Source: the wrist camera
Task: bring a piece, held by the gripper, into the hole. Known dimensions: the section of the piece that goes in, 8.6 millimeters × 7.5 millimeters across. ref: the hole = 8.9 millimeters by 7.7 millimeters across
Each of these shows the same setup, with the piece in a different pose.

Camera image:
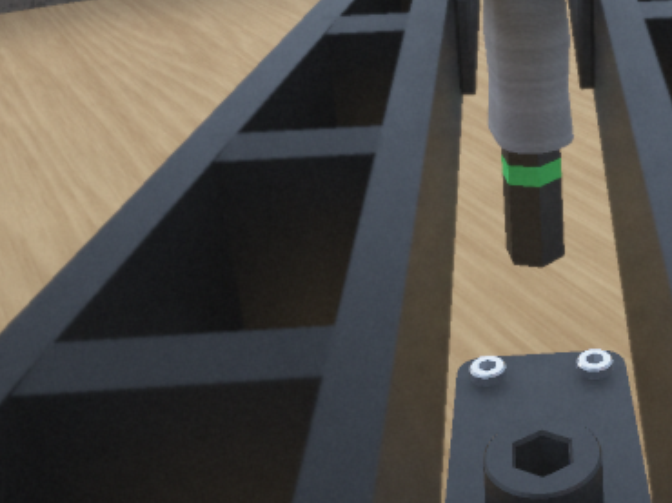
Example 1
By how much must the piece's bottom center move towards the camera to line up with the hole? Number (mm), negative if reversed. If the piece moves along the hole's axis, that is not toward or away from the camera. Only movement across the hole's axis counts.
3

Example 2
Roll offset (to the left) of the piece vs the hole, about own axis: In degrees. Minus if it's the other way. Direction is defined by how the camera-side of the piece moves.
-13

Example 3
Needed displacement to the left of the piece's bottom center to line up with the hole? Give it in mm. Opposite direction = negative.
0

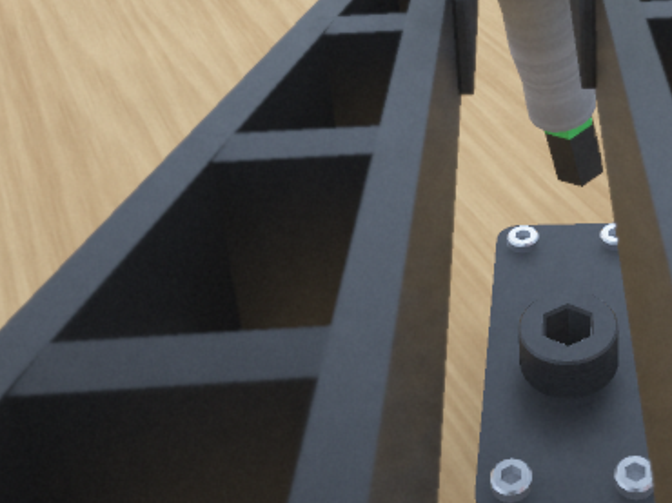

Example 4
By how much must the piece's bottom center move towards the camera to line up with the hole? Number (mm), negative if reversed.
3

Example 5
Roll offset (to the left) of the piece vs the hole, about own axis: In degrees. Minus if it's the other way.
-3

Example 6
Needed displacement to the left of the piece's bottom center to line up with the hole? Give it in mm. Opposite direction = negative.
3

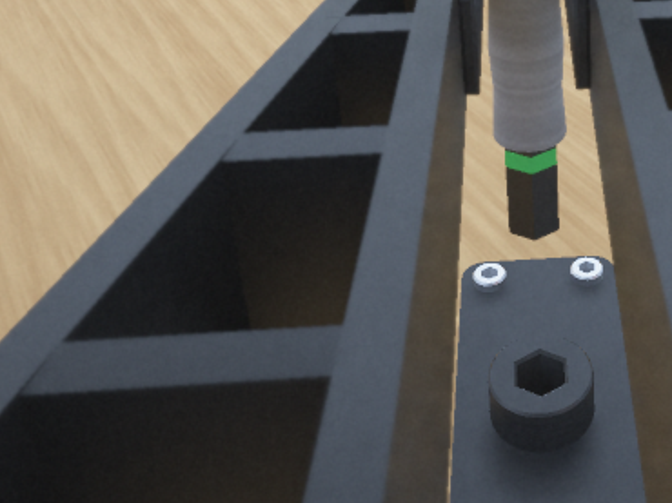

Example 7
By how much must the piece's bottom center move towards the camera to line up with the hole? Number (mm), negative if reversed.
0

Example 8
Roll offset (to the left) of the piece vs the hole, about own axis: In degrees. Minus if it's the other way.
0

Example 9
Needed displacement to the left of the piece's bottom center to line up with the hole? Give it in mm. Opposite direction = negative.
0

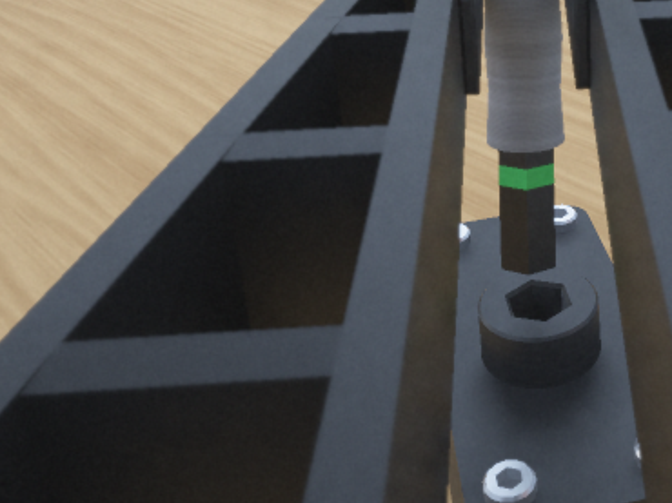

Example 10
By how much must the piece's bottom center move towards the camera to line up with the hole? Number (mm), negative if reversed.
-1

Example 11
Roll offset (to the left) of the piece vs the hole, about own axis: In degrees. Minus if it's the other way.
10

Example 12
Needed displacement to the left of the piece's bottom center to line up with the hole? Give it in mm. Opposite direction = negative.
-1

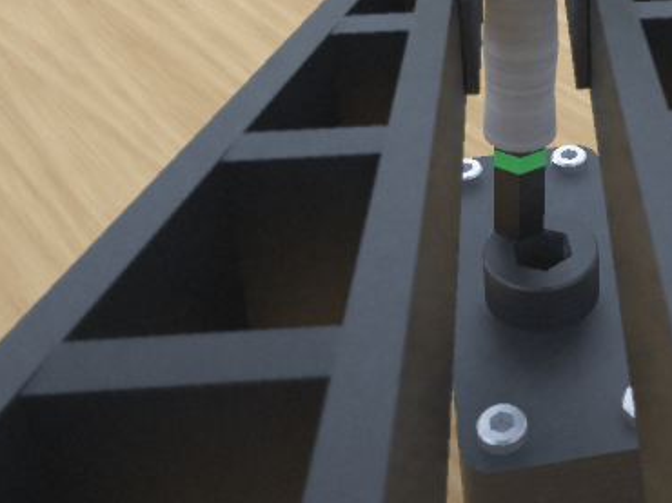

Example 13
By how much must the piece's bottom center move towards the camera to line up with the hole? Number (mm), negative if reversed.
5

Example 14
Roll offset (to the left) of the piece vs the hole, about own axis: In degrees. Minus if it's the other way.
7

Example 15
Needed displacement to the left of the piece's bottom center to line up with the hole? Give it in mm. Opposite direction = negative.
-3

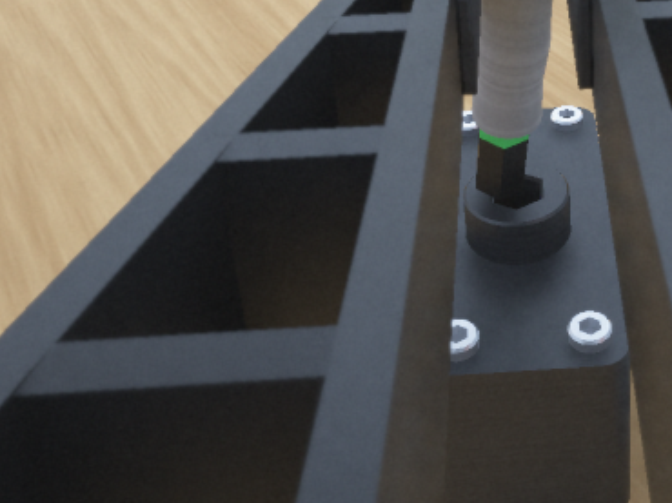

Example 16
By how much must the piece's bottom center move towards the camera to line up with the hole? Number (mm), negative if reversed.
1

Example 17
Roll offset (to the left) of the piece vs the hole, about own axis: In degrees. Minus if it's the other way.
0

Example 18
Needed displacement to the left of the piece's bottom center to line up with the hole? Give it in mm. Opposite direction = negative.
-3

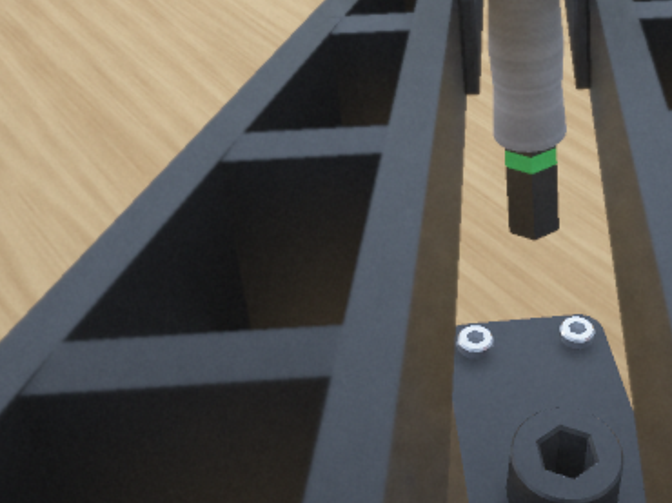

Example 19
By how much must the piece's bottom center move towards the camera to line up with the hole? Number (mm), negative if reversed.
12

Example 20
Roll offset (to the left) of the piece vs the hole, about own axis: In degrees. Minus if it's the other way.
10

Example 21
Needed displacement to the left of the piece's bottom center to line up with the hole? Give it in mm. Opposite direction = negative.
-9

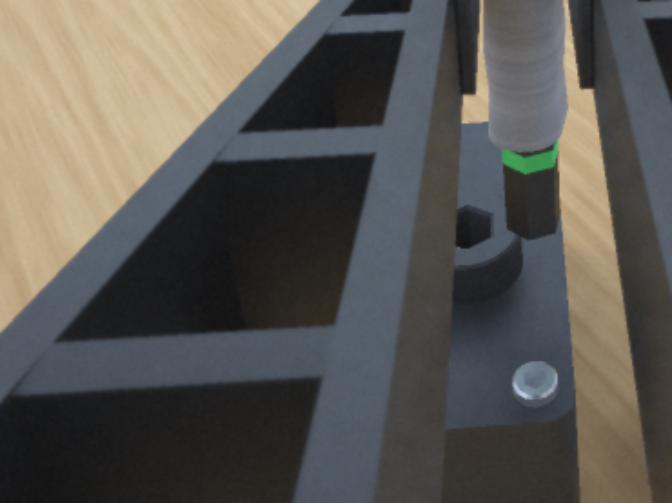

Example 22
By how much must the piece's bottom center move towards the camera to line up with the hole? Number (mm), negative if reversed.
-6

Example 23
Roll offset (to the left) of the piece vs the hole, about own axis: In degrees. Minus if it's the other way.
12

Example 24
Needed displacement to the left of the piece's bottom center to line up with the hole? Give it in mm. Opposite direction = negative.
10
